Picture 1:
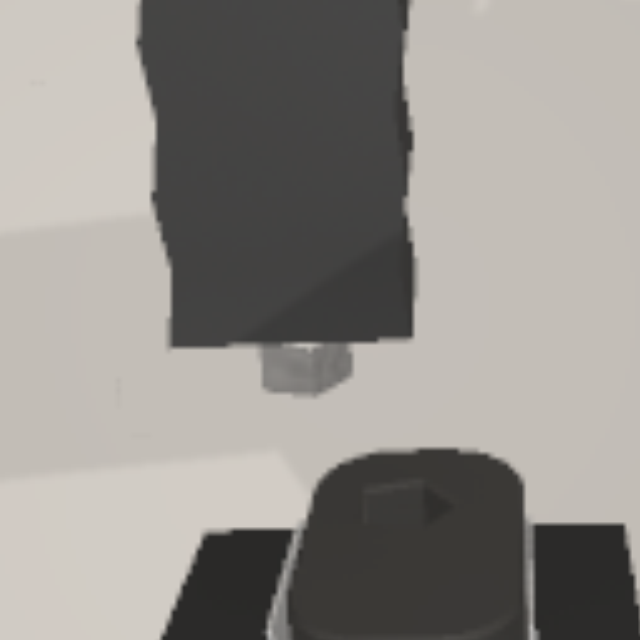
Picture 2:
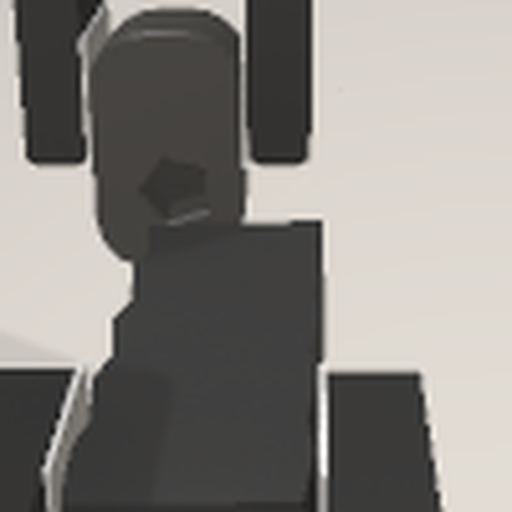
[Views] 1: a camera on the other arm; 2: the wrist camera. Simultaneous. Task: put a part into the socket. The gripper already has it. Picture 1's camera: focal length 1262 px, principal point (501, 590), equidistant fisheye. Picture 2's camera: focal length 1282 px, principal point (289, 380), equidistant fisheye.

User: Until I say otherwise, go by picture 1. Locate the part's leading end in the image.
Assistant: (305, 378)
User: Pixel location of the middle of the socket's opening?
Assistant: (404, 503)
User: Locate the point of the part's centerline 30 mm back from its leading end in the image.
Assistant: (286, 98)
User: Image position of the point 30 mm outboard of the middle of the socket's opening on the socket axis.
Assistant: (387, 223)
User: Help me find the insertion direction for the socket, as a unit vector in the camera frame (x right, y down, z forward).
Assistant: [0.02, 0.83, 0.55]
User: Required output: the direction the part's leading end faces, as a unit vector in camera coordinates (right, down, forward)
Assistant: [0.00, 0.83, 0.56]
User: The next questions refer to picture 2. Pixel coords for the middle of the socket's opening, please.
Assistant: (175, 192)
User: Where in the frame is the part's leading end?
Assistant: (242, 268)
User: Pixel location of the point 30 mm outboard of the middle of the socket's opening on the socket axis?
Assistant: (153, 274)
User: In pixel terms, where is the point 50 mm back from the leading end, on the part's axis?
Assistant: (212, 449)
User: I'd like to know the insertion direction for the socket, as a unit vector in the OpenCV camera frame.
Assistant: [0.01, -0.48, 0.88]
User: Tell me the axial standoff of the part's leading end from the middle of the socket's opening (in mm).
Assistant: 11 mm
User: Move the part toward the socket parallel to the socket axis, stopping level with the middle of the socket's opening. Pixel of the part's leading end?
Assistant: (246, 238)
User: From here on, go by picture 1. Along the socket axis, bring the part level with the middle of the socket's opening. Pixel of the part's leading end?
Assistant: (314, 472)
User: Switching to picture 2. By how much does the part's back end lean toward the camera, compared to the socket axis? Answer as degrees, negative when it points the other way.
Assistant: 1
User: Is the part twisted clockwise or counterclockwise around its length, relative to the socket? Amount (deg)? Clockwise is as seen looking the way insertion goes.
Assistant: counterclockwise, 2°
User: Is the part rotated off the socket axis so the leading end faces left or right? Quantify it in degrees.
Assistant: right, 1°
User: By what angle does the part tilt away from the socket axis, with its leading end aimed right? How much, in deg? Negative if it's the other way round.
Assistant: 1
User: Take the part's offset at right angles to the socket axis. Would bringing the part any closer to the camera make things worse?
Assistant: No
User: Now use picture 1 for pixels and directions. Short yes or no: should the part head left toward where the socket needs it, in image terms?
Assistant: No
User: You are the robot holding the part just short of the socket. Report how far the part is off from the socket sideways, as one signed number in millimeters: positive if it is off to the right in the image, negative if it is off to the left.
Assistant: -9 mm
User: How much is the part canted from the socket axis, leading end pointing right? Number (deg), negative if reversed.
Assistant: -1
